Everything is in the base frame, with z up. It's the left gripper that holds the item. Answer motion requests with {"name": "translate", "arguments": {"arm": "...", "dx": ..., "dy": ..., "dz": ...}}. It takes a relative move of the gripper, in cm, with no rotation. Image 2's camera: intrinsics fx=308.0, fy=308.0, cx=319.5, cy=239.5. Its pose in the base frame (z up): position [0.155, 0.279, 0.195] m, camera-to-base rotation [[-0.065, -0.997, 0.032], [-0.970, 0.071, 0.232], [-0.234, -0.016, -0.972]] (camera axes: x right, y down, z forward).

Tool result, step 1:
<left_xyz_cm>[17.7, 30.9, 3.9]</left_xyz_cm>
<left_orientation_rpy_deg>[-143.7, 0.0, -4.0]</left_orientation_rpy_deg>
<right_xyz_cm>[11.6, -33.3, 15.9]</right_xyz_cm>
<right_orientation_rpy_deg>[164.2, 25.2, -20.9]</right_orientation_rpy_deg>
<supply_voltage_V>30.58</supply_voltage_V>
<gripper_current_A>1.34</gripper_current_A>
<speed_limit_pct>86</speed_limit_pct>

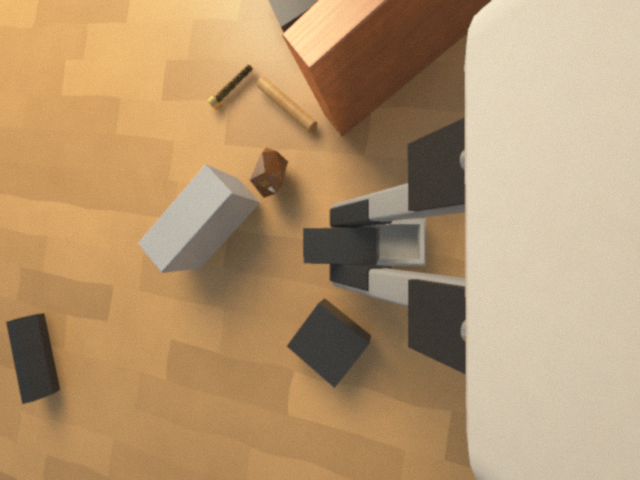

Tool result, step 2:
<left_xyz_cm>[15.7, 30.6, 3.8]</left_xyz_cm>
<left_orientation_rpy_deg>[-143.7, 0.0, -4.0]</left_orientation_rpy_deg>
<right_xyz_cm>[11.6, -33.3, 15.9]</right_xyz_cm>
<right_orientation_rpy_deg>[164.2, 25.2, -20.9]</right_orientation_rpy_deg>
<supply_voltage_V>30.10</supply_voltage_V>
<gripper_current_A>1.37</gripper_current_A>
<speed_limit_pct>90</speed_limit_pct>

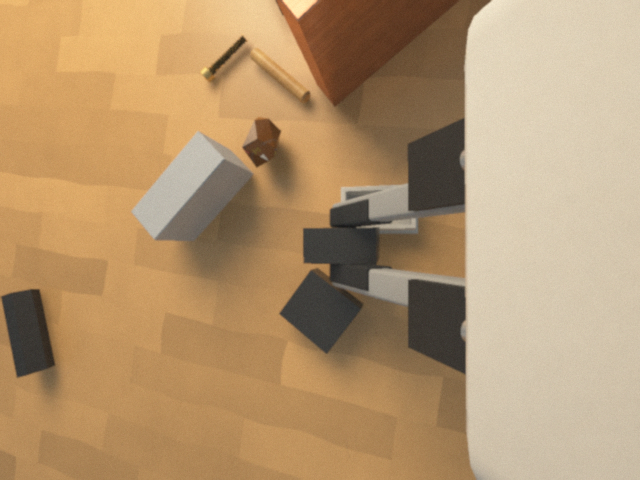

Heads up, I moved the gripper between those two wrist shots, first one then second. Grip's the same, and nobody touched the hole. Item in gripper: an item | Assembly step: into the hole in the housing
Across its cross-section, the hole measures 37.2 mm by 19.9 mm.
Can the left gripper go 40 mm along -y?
{"name": "translate", "arguments": {"arm": "left", "dx": 0.0, "dy": -4.0, "dz": 0.0}}
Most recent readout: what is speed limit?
90%
